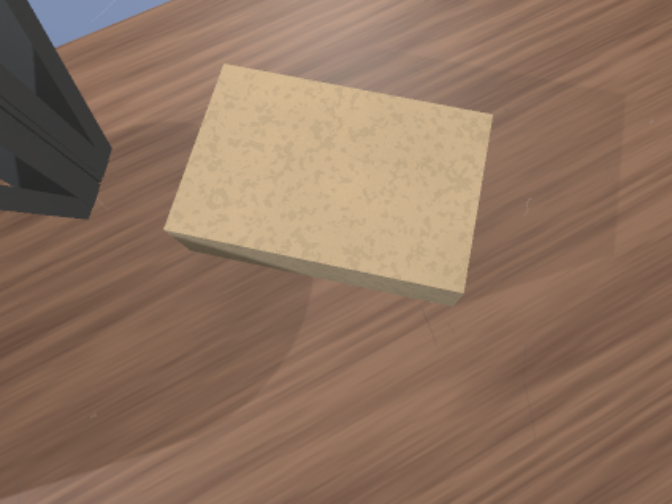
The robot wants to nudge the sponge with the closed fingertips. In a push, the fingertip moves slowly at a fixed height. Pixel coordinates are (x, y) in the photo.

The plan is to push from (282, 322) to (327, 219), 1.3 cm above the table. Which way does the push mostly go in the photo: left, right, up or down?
up

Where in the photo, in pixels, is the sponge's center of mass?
(337, 184)

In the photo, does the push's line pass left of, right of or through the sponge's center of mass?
Through it

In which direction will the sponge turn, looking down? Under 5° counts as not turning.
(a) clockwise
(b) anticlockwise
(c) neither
c
